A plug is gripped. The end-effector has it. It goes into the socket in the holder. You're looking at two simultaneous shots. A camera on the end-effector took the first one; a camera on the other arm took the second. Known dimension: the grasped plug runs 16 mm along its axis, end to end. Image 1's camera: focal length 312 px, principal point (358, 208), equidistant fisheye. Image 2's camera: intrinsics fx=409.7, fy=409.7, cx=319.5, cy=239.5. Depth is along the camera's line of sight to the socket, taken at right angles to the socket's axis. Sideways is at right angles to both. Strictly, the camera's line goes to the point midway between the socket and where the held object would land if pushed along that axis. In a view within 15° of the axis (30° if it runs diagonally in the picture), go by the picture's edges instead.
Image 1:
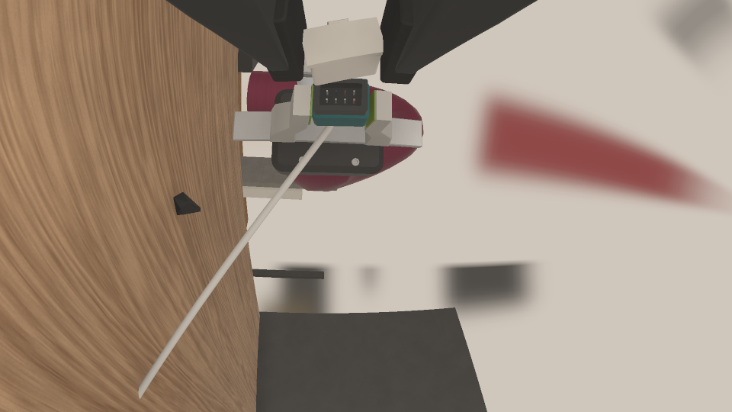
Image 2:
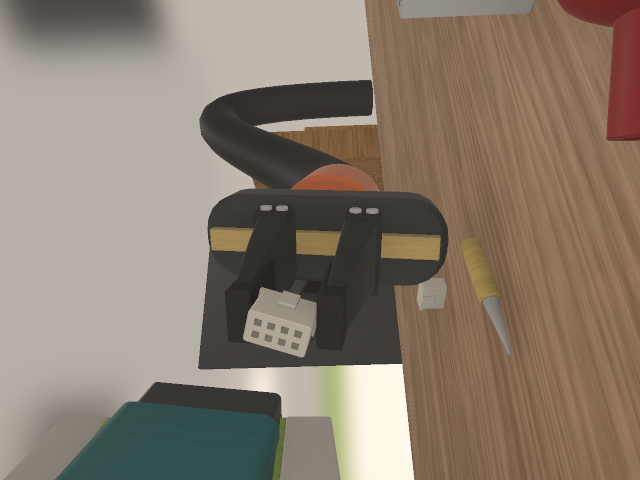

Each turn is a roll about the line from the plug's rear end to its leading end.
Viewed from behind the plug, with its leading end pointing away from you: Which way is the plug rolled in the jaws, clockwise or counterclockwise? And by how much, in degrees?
counterclockwise, 14°
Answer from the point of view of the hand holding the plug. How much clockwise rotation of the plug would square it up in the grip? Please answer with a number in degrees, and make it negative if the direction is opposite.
14
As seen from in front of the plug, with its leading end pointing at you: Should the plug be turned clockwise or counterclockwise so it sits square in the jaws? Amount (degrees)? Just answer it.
counterclockwise, 14°
